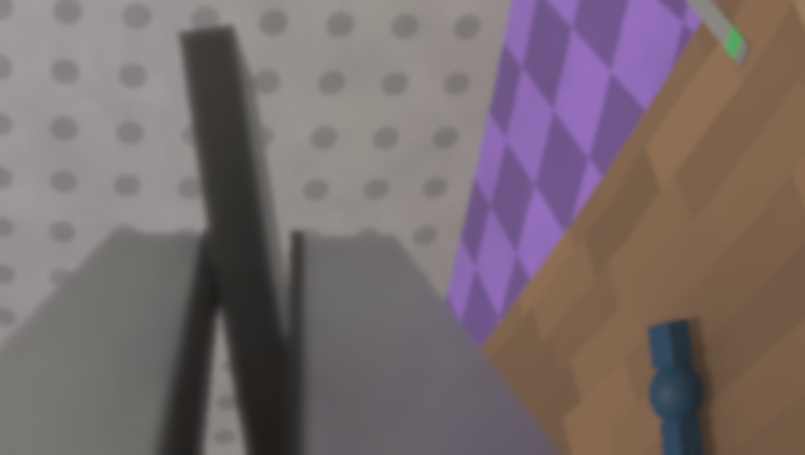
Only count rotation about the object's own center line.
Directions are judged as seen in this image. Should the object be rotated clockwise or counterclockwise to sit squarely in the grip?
Clockwise
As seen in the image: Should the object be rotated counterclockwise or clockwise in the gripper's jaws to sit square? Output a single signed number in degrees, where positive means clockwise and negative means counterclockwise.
9
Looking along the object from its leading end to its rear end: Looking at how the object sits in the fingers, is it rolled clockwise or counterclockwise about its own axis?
Clockwise
